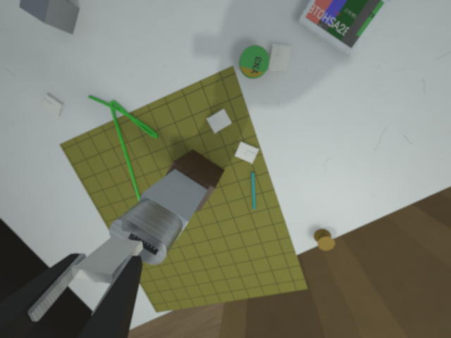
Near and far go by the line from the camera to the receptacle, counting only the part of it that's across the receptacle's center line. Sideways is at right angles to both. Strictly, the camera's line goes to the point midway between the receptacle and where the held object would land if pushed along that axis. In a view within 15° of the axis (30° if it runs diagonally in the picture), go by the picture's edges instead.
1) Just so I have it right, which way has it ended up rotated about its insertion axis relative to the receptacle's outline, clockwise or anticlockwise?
Anticlockwise

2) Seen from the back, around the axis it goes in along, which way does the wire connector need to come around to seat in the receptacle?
Clockwise

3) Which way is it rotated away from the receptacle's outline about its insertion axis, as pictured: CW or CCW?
CCW

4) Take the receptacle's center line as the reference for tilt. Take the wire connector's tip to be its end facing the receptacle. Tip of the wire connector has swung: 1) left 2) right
2

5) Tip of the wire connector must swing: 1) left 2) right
1

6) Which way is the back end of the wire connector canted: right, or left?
It's canted left.

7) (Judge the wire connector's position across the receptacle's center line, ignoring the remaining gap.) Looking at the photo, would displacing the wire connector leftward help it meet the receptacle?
No

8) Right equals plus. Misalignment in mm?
-8.0 mm

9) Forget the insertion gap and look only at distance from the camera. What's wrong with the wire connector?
Too close to the camera.

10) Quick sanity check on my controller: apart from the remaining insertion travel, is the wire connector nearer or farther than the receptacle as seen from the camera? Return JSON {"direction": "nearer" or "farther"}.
{"direction": "nearer"}
